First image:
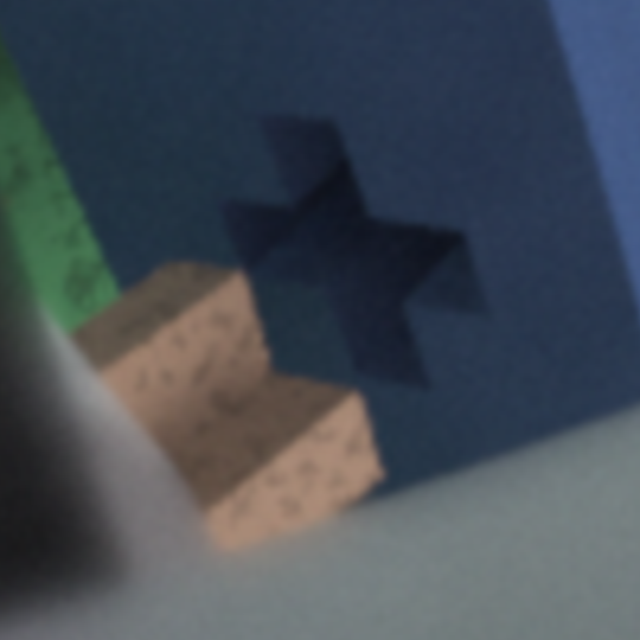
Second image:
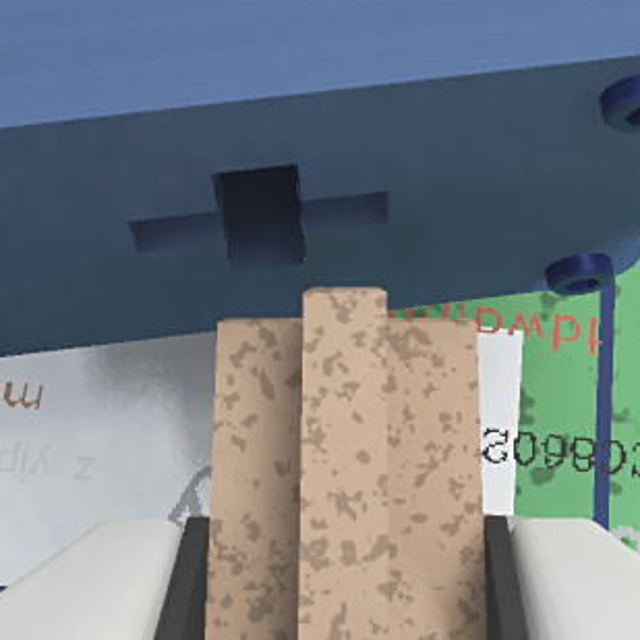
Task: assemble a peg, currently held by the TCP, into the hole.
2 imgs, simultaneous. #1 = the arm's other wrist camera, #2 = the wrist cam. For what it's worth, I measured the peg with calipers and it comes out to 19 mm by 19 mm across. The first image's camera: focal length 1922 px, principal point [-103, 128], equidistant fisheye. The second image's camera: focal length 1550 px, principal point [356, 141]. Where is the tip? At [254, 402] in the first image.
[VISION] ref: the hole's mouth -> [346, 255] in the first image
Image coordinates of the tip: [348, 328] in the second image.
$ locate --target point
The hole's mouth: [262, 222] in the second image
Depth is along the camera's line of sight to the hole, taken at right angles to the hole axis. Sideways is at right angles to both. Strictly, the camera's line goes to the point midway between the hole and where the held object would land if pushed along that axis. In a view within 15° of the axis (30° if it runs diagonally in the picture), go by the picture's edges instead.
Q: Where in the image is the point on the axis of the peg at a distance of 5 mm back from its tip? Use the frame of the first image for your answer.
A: [198, 446]
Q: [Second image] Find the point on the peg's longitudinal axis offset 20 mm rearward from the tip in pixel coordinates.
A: [347, 603]
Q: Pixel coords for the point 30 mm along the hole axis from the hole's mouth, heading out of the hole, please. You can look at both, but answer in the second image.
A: [307, 634]
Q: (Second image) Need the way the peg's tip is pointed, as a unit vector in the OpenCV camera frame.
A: [0.00, -0.91, 0.42]
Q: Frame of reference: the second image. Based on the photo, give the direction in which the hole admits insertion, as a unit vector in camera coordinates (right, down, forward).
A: [-0.13, -0.90, 0.43]
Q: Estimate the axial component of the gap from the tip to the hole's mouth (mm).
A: 8 mm
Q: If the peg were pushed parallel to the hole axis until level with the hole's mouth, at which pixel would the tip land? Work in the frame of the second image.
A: [335, 229]
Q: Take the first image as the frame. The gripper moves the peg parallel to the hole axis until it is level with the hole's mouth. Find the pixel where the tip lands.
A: [334, 320]
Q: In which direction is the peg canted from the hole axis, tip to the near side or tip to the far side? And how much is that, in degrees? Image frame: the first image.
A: Far side, 4°
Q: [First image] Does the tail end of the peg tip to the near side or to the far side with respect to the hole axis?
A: Near side
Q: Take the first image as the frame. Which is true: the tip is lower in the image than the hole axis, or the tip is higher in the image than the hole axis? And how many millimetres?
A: Lower, 2 mm
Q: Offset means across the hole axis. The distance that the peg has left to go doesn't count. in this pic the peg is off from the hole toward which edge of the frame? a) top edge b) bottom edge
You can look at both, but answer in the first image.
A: b
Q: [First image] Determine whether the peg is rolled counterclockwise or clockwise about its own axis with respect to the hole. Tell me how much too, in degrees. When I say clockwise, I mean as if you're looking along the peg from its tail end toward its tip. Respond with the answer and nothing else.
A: Counterclockwise, 1°
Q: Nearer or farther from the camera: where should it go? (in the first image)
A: nearer
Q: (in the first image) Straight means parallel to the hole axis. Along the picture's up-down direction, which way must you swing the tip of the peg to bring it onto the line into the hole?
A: Upward
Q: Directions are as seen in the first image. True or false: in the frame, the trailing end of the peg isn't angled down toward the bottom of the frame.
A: True
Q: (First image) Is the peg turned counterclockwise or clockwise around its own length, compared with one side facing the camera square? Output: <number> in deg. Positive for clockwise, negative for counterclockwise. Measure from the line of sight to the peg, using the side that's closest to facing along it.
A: 35
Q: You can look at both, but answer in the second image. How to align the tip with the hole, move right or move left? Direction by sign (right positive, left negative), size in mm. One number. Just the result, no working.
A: -5
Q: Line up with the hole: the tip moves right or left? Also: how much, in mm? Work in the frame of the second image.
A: Left, 5 mm
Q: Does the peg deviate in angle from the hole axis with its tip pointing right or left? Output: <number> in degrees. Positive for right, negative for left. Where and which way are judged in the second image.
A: 7
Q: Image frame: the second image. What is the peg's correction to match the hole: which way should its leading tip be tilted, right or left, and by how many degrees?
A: Left, 7 degrees
